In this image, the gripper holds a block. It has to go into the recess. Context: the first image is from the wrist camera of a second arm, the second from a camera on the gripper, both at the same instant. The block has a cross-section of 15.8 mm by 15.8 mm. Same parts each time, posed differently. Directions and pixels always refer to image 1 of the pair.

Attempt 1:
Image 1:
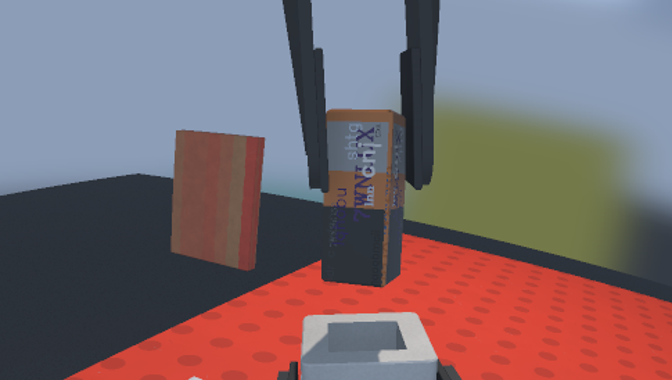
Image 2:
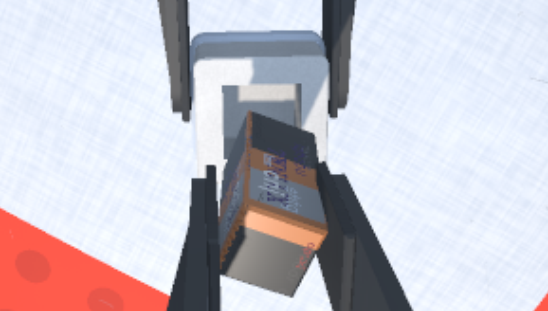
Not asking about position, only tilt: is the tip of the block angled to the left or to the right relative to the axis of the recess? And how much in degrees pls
left, 3°

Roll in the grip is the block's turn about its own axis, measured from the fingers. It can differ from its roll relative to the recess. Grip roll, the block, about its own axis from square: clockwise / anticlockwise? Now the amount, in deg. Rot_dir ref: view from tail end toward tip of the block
clockwise, 21°

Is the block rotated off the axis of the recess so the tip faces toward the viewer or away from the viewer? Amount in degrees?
toward, 6°

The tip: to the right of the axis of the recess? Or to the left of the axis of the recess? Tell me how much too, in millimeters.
left, 0.7 mm

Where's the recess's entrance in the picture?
(365, 335)

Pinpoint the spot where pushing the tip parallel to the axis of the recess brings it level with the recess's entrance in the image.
(362, 332)

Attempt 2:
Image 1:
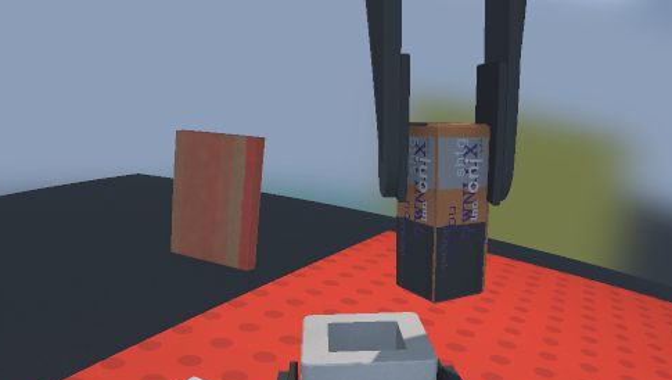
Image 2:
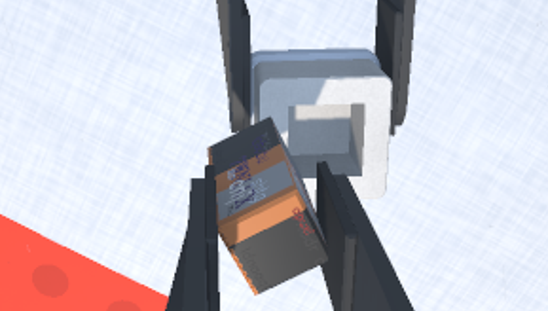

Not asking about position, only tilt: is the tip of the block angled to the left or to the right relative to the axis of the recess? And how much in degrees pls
0°

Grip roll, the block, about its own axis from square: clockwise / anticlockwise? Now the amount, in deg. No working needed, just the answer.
anticlockwise, 26°

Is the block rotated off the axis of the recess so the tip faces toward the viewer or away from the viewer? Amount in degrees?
0°

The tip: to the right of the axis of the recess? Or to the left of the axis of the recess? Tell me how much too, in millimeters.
right, 18.6 mm

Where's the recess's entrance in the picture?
(365, 335)

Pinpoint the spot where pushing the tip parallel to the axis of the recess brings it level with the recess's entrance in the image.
(437, 334)

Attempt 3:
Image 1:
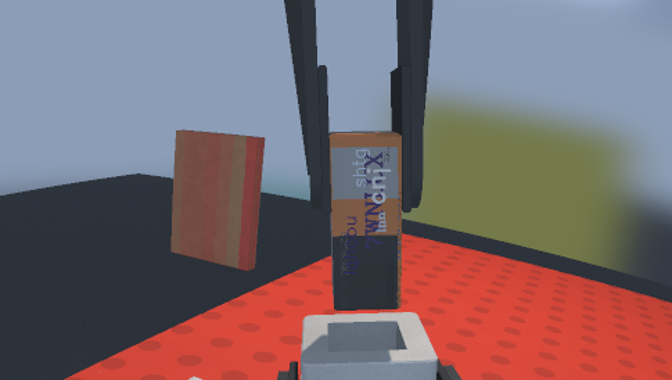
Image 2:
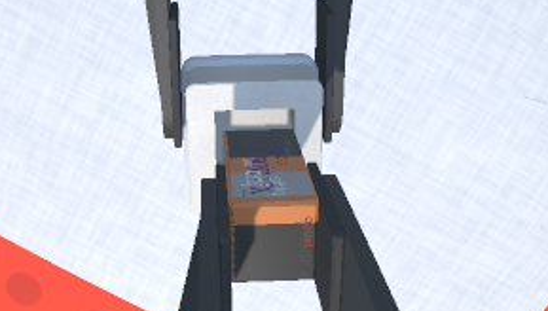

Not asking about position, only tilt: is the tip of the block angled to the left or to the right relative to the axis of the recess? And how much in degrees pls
0°

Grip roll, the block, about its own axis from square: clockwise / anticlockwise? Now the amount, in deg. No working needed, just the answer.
0°

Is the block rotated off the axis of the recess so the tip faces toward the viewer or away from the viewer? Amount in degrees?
0°

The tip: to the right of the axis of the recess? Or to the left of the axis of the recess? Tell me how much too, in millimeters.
0.0 mm

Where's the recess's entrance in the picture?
(365, 335)

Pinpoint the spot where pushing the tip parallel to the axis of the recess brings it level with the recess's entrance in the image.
(365, 335)

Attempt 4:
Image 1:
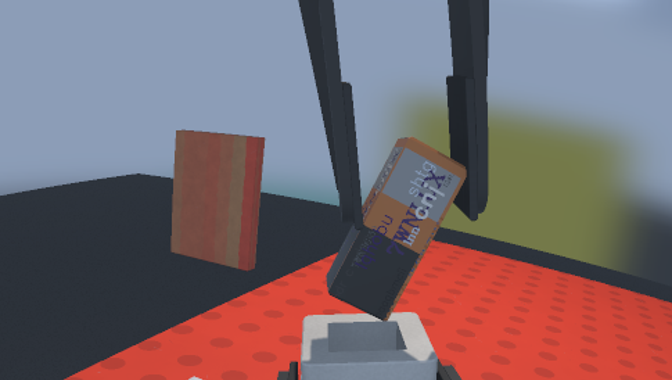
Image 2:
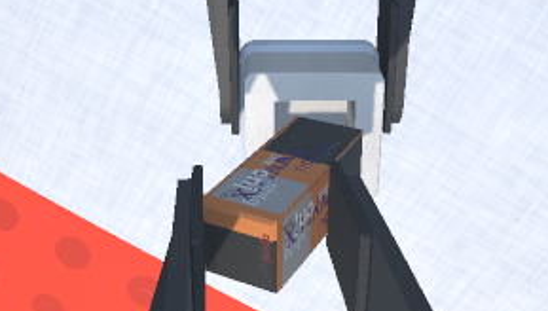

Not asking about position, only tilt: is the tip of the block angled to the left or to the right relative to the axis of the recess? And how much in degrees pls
left, 28°

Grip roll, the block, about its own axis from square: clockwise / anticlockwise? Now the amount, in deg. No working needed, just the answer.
anticlockwise, 2°

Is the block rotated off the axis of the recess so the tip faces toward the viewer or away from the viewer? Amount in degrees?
toward, 6°

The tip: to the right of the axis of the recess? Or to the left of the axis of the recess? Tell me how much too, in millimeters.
left, 2.7 mm

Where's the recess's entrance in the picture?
(365, 335)

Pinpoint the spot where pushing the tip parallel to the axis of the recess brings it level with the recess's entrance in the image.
(354, 336)

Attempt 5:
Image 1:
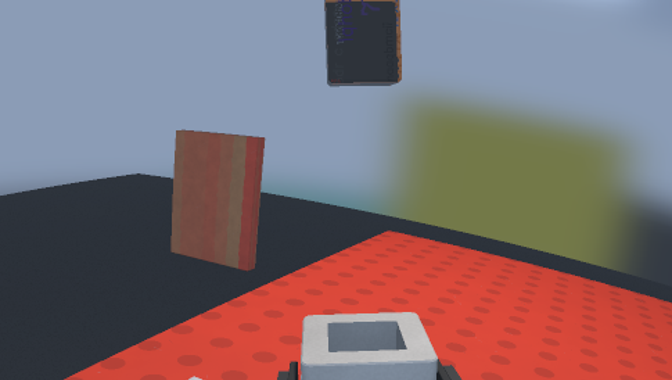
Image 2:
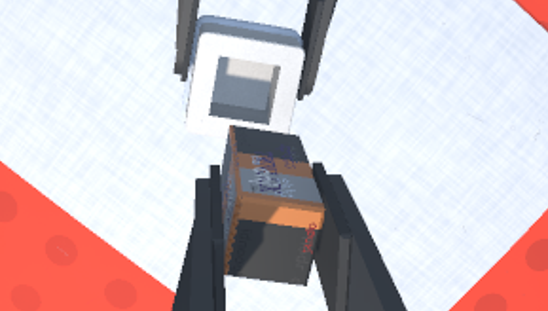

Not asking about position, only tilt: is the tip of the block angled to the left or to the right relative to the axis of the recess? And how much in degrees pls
0°

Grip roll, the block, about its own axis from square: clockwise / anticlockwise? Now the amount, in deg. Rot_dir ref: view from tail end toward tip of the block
clockwise, 11°

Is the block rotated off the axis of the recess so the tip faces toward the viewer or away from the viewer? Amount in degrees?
0°

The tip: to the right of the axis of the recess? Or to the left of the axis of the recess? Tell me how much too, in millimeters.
right, 0.2 mm

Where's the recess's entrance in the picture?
(365, 335)

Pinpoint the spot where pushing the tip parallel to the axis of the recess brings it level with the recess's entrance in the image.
(365, 335)
